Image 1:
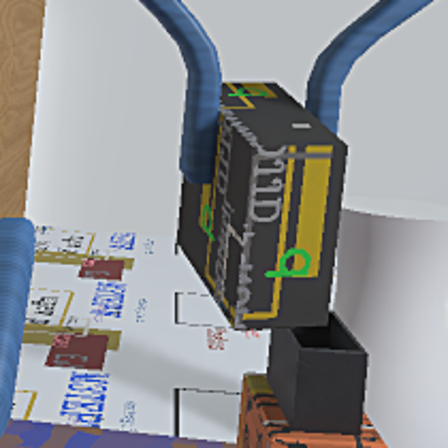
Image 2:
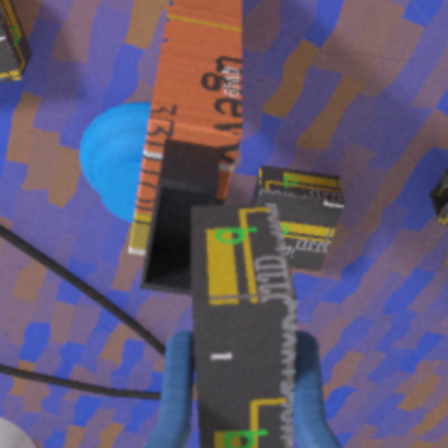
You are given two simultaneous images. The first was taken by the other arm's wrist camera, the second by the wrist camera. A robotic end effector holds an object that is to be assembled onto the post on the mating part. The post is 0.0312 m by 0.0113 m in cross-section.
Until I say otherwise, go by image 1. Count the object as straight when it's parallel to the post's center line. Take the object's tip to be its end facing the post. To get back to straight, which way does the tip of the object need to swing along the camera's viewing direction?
Toward the camera
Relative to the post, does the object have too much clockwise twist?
No.
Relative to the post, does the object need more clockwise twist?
Yes.
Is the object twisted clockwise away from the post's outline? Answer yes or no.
No
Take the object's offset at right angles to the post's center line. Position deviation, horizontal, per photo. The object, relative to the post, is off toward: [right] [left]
Left
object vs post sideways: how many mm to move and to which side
13 mm, right
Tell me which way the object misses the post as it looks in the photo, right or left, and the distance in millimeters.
Left, 13 millimeters
